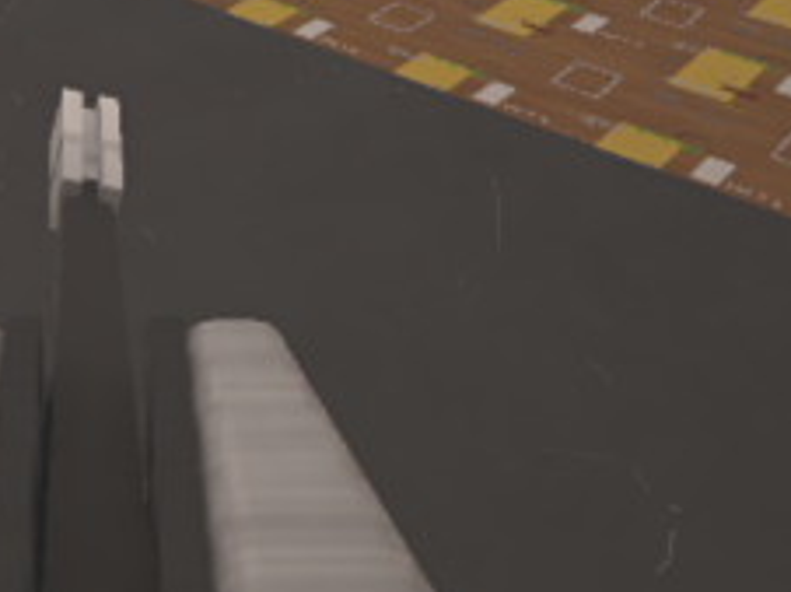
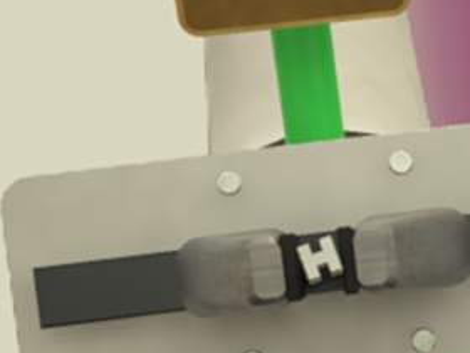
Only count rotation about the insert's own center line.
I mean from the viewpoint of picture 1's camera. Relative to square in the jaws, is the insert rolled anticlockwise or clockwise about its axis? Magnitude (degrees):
clockwise, 13°
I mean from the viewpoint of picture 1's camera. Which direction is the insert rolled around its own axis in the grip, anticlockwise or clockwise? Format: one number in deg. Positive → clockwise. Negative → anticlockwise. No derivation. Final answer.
13
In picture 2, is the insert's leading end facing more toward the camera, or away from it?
toward
